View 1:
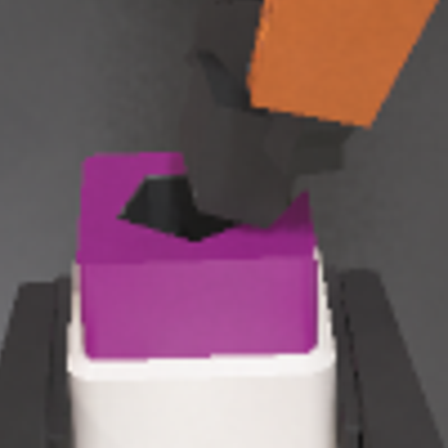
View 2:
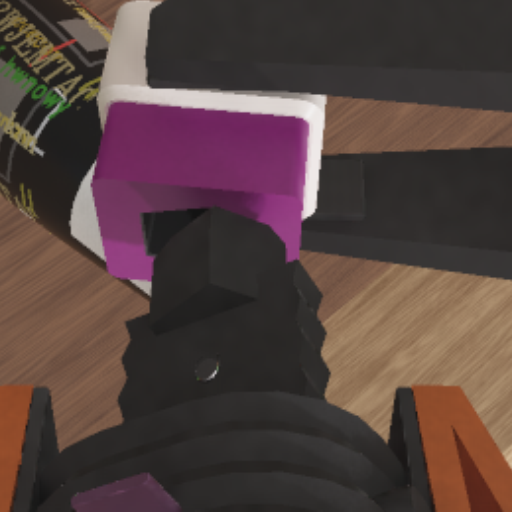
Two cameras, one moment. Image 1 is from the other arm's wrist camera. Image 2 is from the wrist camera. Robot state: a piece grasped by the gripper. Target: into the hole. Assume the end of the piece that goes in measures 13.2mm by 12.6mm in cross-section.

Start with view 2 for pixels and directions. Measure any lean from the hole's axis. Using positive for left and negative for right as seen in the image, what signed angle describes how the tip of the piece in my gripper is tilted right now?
5.3°
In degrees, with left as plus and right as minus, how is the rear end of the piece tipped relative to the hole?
-5.3°
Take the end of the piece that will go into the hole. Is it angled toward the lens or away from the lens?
Away from the lens
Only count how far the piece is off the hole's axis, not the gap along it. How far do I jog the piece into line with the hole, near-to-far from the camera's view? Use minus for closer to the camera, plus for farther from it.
+4.1 mm
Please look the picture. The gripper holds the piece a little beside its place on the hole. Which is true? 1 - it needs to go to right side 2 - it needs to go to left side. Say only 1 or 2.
2
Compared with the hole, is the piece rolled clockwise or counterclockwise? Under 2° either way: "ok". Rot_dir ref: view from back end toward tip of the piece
Counterclockwise
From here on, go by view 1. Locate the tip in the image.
(237, 194)
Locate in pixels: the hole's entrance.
(194, 203)
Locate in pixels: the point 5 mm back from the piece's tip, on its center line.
(250, 147)
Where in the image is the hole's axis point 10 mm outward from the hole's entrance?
(189, 102)
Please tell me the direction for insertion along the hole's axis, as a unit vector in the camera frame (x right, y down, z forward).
[0.07, 0.90, 0.42]
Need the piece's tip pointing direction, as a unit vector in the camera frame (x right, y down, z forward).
[-0.18, 0.83, 0.53]
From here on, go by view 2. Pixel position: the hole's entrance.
(198, 240)
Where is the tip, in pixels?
(222, 242)
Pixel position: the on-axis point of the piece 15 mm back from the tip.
(222, 363)
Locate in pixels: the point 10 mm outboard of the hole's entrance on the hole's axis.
(185, 327)
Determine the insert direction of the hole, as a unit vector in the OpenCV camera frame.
[0.12, -0.76, 0.64]
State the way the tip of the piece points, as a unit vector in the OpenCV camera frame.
[0.00, -0.57, 0.82]
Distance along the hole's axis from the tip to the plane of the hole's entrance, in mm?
2.2 mm
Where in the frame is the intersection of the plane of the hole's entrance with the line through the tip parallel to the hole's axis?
(225, 223)
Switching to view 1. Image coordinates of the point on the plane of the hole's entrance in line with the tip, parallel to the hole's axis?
(238, 216)
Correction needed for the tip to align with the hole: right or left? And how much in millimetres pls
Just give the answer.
3.9 mm left
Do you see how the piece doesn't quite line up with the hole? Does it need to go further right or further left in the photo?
It needs to go further left.
